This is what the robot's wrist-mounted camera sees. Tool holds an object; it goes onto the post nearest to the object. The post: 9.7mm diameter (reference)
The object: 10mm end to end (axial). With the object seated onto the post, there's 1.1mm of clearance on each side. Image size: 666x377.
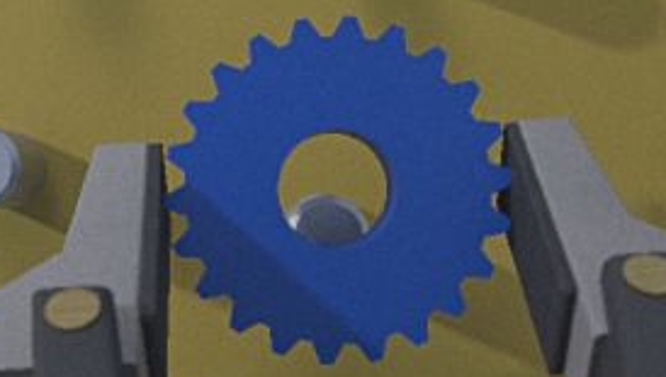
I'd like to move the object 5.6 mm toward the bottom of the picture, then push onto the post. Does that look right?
Yes. It's already straight, so go ahead.
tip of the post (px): [328, 237]
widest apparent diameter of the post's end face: 70 px
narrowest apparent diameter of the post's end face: 69 px
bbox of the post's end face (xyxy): [293, 203, 363, 272]
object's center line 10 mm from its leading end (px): [338, 189]
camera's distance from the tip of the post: 13.6 cm
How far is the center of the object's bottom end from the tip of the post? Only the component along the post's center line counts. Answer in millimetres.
Can't tell exactly from nearly end-on: probably 3 to 17 mm. A look from the side would settle it.
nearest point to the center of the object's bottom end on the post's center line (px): [332, 240]
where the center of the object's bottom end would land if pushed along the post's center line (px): [327, 188]
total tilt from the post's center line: 0 degrees
